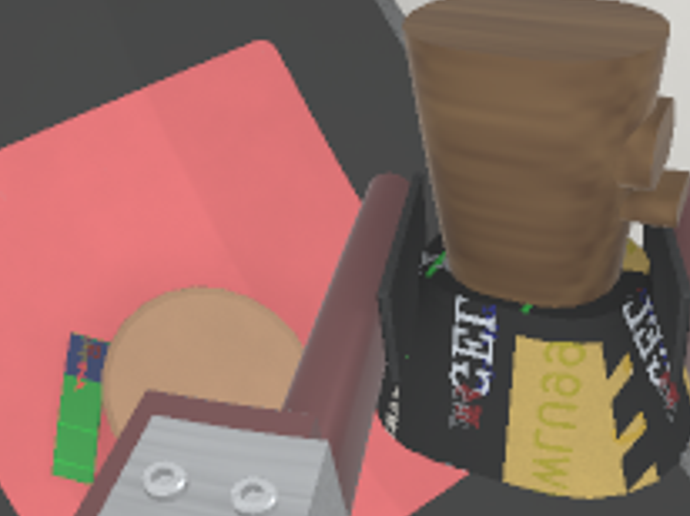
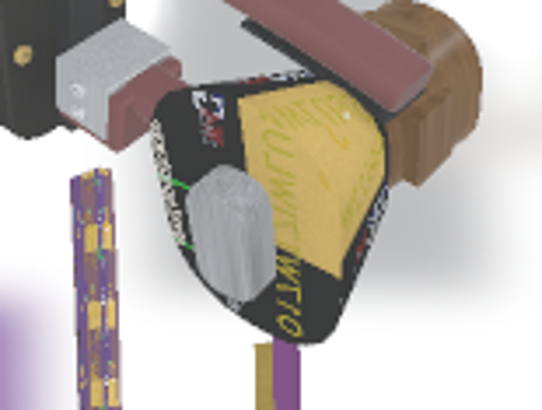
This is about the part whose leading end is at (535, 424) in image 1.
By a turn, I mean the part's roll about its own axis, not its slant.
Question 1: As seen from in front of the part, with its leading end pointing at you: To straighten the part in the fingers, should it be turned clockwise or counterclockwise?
clockwise
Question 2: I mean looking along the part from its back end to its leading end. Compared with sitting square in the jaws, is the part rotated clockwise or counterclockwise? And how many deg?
clockwise, 19°
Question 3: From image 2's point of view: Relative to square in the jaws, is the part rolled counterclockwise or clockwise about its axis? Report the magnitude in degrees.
counterclockwise, 19°
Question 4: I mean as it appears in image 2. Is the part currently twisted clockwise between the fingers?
no
